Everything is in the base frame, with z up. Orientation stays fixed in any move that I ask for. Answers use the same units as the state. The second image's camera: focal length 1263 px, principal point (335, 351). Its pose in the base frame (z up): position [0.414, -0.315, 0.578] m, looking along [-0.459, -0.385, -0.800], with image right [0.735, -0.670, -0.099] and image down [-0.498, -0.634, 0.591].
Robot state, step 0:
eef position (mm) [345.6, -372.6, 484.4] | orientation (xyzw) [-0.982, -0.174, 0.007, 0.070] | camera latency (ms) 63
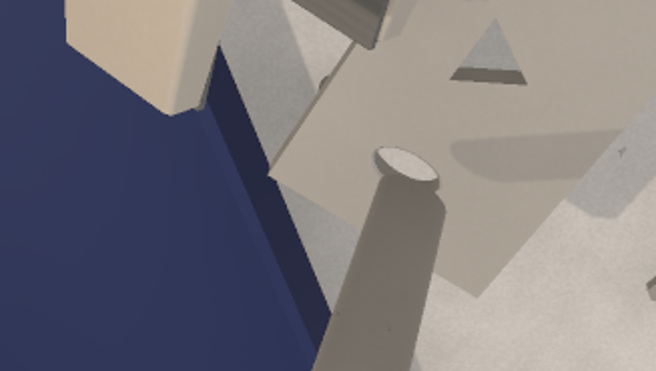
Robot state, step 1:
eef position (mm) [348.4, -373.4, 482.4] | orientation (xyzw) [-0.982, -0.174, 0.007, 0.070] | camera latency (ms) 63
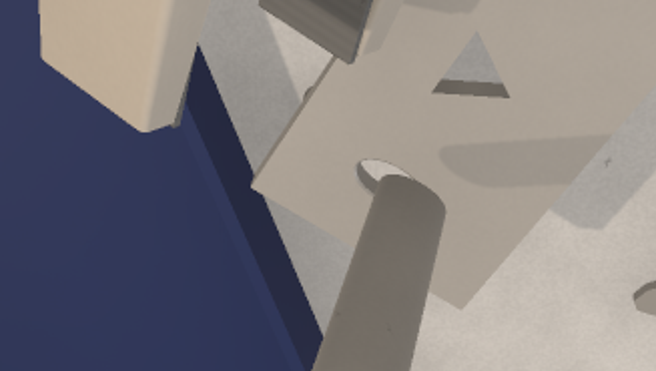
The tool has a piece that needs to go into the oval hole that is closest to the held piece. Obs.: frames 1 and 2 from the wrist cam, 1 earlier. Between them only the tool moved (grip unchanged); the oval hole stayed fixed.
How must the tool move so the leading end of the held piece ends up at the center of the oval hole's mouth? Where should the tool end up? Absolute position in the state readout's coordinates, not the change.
[342.8, -373.6, 471.6]

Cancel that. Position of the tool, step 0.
[345.6, -372.6, 484.4]

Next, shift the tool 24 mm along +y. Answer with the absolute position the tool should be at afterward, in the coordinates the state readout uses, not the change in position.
[348.4, -349.4, 482.4]
